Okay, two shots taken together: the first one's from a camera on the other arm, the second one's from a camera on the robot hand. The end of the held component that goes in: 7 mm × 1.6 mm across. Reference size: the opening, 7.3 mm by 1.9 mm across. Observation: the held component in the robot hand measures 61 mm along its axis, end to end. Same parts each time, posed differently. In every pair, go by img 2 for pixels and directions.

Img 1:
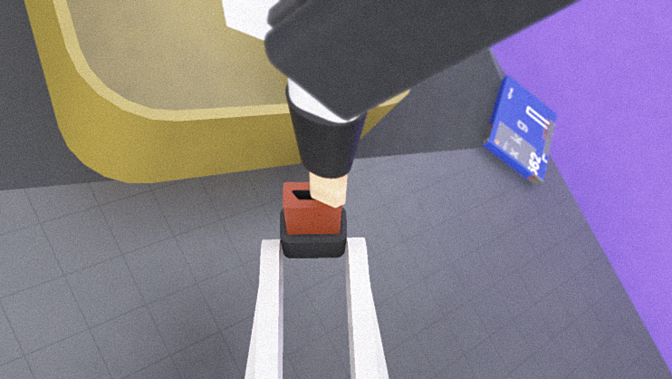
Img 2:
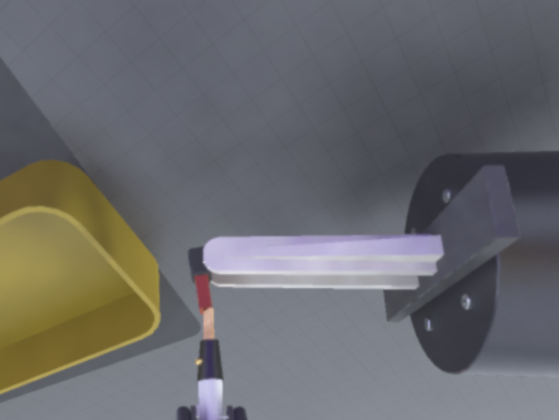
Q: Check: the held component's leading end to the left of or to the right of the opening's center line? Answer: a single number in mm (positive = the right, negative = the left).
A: 1.0

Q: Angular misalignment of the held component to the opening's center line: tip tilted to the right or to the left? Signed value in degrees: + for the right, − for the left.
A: 7

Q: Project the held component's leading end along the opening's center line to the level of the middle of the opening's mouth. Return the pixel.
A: (208, 308)

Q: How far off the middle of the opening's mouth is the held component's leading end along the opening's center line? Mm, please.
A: 0.4 mm

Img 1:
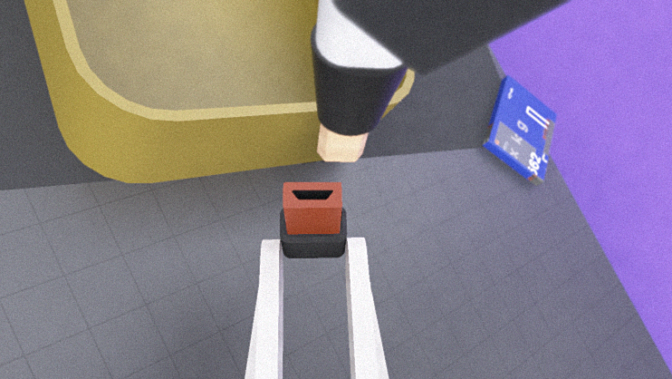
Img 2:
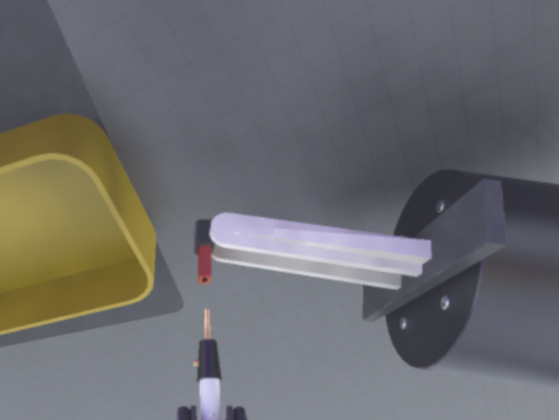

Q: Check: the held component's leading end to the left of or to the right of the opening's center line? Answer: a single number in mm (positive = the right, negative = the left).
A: 0.6

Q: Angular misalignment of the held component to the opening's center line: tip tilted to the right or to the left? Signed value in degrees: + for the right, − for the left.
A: -1

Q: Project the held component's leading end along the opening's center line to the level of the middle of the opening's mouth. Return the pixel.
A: (206, 276)

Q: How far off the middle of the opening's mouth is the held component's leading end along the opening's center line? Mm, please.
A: 14.0 mm

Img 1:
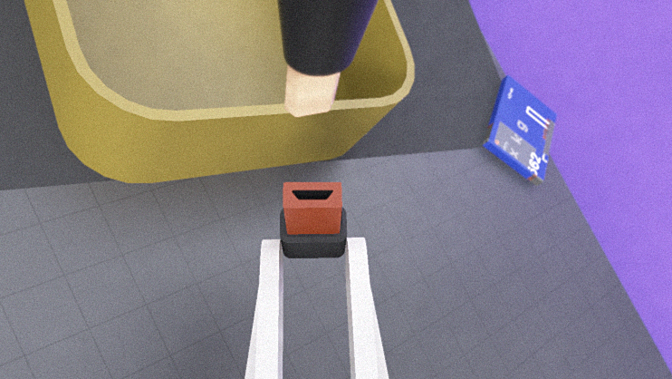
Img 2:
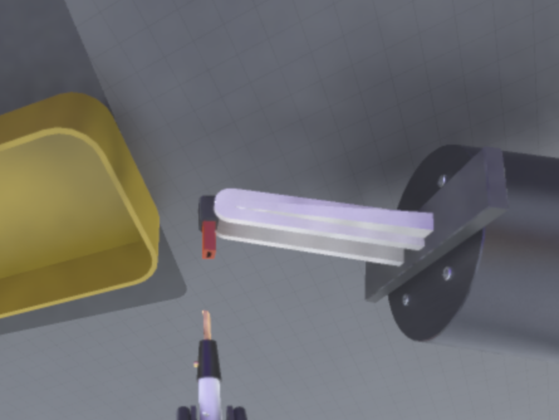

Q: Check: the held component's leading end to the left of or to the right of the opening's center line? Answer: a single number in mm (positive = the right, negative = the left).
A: -1.4

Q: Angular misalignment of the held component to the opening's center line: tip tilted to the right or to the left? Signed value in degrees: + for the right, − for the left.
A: -1

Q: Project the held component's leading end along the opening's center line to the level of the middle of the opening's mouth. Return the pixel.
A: (205, 254)

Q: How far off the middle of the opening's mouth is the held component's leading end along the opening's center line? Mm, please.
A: 24.2 mm

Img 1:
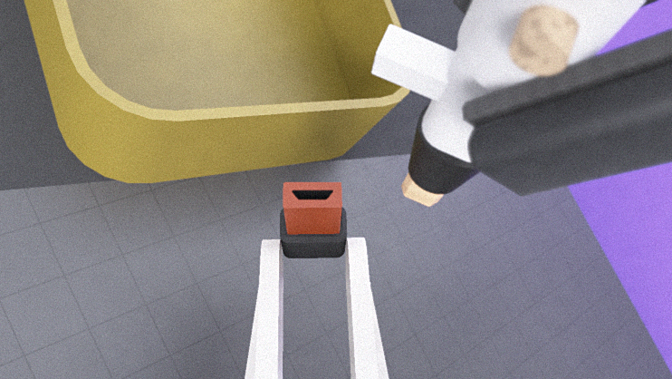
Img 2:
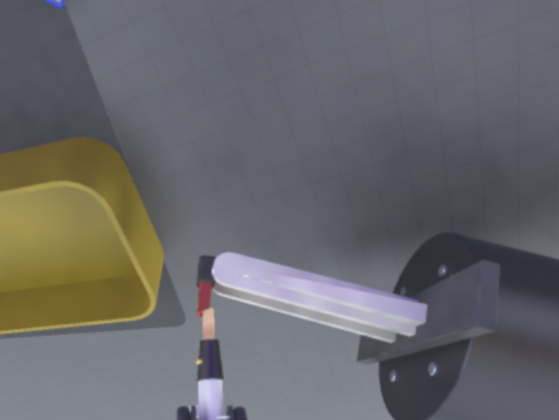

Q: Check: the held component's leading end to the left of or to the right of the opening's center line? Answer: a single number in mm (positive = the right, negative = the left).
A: 2.3

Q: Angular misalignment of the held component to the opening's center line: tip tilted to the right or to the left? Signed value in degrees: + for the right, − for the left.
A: -7

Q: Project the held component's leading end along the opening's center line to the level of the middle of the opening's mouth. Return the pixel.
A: (209, 305)

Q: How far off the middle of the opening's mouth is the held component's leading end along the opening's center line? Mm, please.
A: 1.6 mm

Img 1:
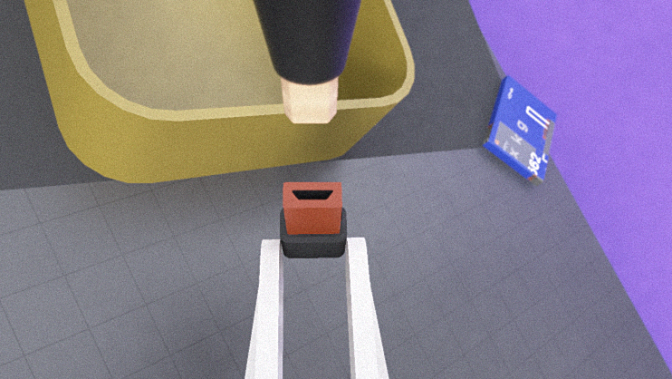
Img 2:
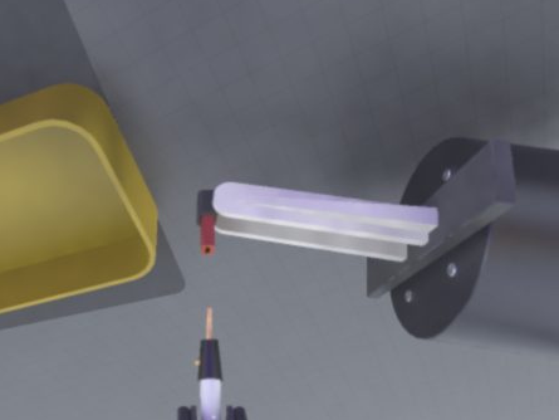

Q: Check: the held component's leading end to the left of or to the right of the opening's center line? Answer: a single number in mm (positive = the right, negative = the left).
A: 0.0

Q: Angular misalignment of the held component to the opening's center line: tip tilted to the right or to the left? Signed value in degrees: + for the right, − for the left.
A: 0

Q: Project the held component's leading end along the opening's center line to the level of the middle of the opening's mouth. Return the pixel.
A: (207, 250)

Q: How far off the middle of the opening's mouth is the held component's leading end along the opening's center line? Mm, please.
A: 24.1 mm

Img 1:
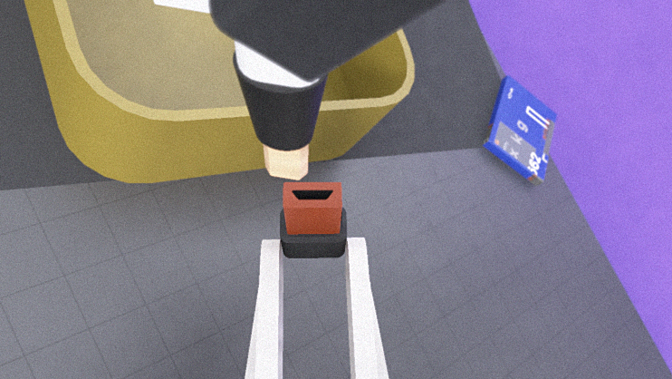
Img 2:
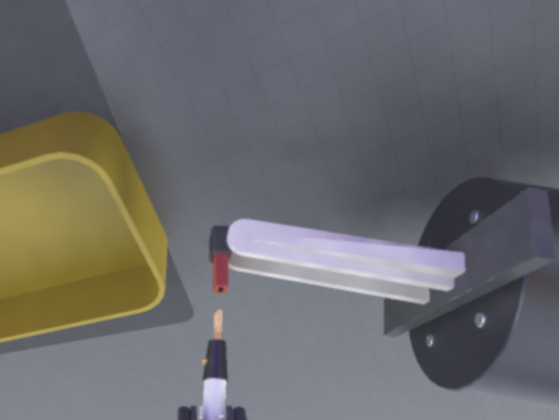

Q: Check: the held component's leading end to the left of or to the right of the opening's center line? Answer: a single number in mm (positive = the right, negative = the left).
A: -0.8

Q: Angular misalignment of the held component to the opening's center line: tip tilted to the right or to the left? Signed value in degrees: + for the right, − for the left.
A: 3

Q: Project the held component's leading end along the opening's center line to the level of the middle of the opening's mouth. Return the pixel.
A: (218, 292)

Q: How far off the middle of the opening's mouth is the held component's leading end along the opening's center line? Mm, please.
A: 7.3 mm
